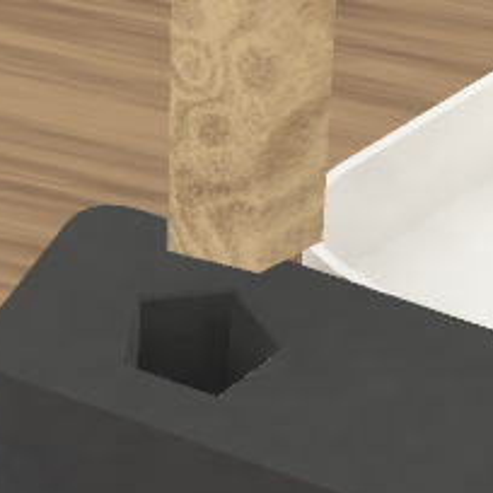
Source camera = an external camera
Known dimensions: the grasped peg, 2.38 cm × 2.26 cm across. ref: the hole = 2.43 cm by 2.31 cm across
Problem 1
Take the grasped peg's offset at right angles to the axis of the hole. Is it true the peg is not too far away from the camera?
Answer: No
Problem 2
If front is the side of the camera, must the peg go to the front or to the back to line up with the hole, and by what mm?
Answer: To the front, 5.0 mm.
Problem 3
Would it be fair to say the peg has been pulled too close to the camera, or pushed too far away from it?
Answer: pushed
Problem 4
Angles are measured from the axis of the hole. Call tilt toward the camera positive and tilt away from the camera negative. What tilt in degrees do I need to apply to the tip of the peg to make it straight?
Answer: -13°
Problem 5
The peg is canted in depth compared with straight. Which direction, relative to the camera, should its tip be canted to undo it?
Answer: Away from the camera
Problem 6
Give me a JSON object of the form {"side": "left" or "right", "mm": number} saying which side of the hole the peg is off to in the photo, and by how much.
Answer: {"side": "right", "mm": 5.2}
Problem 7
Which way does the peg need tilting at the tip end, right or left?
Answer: Left
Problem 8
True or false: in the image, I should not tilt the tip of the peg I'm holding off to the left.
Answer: False
